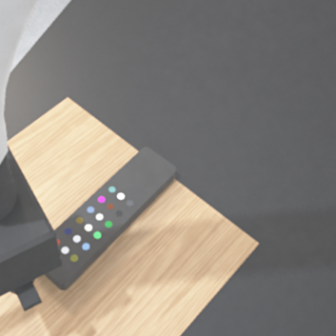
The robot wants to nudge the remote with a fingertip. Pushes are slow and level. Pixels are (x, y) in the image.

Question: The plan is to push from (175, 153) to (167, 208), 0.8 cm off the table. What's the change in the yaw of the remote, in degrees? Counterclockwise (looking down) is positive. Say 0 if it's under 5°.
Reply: -21
